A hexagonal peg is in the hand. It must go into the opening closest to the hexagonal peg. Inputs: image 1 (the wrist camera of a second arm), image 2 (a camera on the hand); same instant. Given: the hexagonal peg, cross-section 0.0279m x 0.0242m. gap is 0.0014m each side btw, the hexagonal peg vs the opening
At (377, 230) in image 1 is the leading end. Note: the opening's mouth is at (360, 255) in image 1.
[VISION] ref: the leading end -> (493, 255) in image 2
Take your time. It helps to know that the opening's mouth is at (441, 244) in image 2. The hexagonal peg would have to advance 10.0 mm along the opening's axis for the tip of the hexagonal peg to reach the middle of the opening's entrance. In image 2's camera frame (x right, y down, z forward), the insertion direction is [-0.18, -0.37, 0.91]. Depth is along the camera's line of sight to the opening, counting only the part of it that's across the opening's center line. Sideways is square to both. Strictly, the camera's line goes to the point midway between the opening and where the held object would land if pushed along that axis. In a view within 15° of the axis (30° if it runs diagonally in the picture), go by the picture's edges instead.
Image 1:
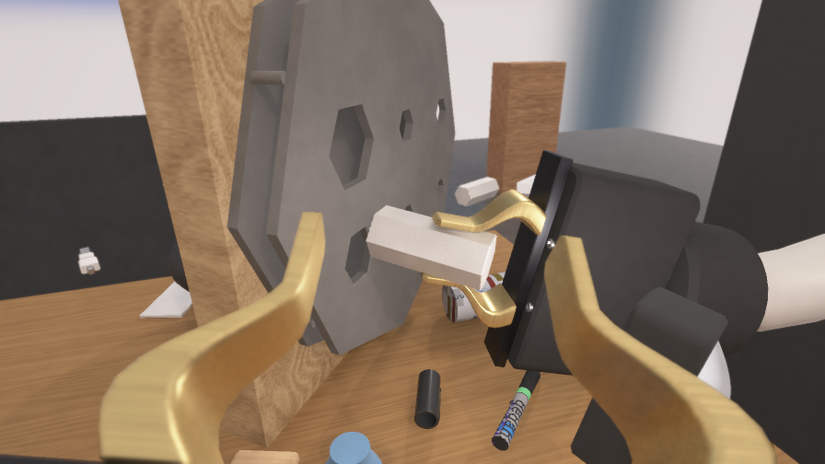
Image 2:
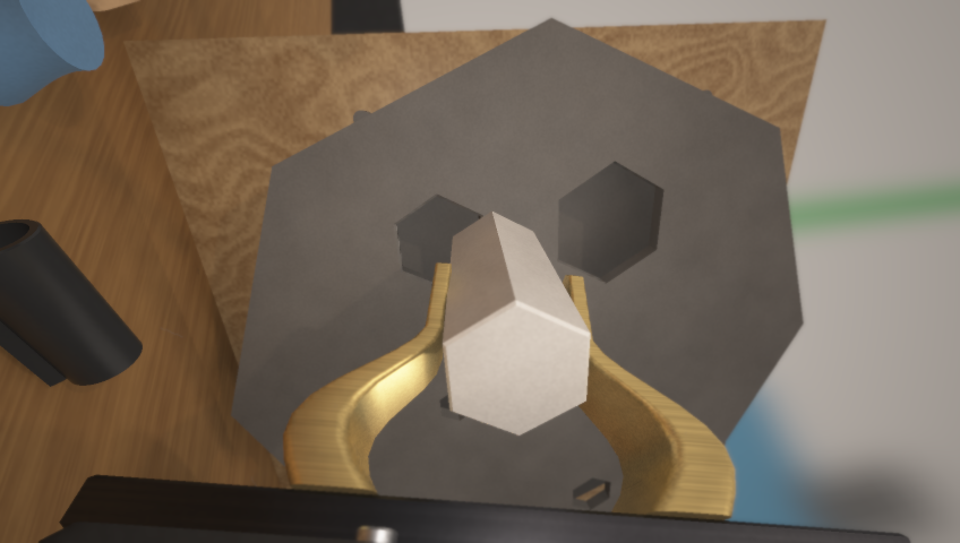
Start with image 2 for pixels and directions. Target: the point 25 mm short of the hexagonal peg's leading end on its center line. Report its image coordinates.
(500, 289)

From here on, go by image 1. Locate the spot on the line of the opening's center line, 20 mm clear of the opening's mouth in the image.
(394, 261)

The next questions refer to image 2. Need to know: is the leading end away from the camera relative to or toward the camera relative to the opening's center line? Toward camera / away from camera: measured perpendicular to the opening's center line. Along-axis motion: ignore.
away

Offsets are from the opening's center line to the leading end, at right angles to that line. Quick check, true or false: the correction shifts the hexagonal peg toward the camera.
True

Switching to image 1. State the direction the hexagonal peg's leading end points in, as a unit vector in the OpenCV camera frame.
[-0.92, -0.26, 0.29]

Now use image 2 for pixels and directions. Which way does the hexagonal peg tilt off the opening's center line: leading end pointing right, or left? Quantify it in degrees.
8° right

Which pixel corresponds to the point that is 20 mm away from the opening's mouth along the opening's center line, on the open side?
(447, 265)

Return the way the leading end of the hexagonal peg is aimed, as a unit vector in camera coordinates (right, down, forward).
[-0.04, -0.39, 0.92]

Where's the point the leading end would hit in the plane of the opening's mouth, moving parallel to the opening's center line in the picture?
(487, 245)

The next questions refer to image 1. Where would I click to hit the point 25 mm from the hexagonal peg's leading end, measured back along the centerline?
(422, 243)

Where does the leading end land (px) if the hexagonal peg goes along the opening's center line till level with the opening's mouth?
(360, 228)

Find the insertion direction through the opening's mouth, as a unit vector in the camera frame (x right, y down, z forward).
[-0.92, -0.14, 0.36]

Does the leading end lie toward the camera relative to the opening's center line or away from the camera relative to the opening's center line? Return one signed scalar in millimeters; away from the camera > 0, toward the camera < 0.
-5.0
